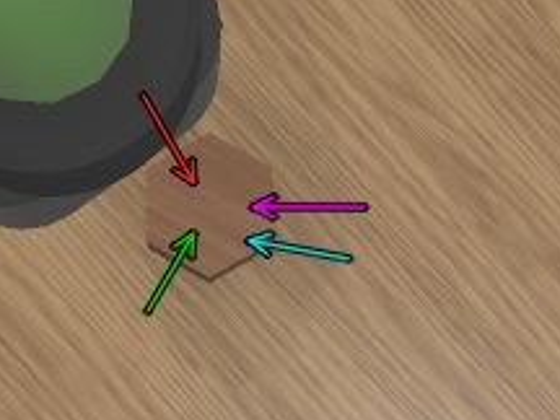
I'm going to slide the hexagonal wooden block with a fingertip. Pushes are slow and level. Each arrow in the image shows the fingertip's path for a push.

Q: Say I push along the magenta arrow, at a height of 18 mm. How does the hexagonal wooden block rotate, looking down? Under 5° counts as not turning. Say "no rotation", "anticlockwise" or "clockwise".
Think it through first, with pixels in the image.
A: The push goes from [364, 207] to [253, 206].
In the image, it goes mostly left.
The center of mass is at [209, 209].
The push's line passes through the center of mass.
Pushing left, through the center of mass, slides it with almost no turn.
Answer: no rotation
